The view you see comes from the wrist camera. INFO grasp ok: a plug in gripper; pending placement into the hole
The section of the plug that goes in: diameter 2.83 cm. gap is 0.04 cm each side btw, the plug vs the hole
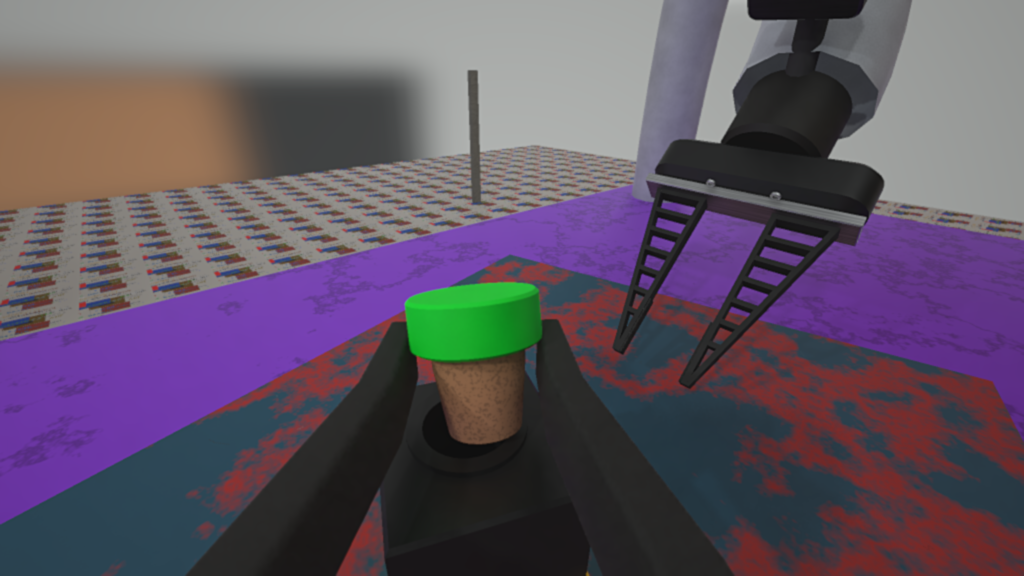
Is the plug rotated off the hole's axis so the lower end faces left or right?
Right
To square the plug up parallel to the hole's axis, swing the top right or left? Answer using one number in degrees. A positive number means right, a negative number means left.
4
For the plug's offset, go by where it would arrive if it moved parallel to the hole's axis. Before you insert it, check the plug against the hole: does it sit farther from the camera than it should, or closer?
Closer
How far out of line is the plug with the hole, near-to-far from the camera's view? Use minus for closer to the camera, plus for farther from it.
-5.7 mm
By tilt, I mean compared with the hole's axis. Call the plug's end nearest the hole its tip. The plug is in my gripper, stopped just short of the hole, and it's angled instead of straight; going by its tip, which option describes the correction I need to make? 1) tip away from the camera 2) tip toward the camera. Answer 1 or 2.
1
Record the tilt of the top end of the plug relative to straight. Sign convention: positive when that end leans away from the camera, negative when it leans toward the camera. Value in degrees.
19°
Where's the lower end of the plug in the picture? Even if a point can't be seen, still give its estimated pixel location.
(485, 425)
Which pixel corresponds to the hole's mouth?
(467, 422)
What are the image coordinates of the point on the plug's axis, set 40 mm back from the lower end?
(472, 299)
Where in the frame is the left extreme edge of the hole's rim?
(422, 426)
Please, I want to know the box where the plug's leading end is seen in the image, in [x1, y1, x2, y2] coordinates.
[449, 410, 521, 443]
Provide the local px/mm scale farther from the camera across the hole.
2.2
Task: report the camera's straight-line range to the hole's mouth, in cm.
14.7 cm
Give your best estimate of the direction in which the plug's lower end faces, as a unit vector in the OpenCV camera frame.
[0.09, 0.99, 0.14]
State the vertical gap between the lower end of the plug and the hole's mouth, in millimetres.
3.8 mm
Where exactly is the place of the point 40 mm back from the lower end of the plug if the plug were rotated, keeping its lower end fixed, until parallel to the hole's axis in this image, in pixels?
(482, 313)
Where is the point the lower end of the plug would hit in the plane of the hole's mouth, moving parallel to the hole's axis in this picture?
(486, 434)
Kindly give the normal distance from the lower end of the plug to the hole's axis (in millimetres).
8.1 mm
